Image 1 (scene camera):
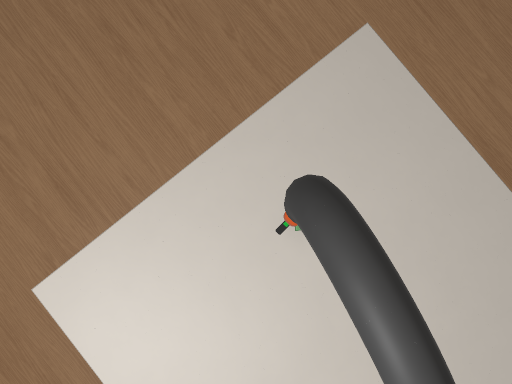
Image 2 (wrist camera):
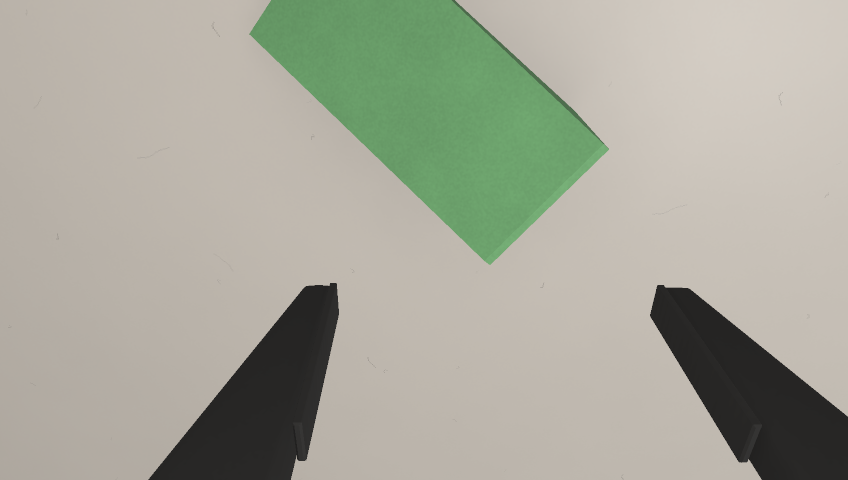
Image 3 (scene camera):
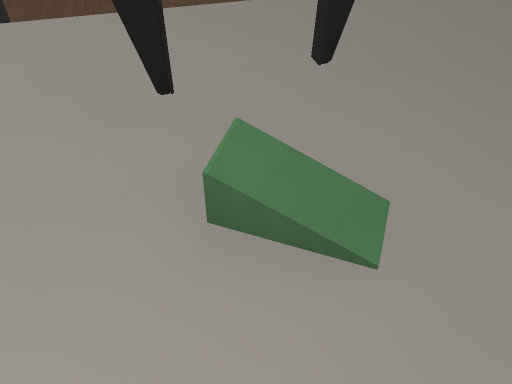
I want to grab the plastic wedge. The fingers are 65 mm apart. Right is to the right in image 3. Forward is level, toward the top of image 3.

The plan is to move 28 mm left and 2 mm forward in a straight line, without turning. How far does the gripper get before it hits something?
All the way
